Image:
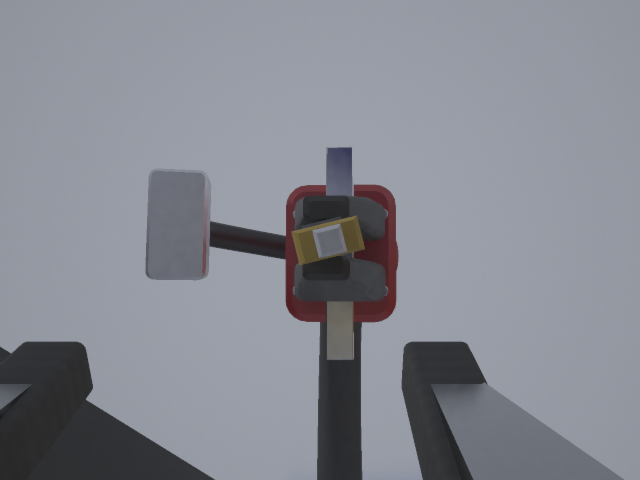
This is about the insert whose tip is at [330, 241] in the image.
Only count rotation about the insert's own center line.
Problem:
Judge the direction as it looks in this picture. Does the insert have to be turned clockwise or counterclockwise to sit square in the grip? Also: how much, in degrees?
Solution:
Clockwise, 14.1°

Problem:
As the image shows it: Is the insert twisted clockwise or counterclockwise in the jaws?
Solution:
Counterclockwise

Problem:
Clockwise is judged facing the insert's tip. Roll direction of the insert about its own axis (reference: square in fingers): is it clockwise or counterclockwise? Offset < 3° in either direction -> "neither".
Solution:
Counterclockwise

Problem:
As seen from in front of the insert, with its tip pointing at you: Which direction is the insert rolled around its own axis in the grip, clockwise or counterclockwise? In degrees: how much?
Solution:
Counterclockwise, 14.1°
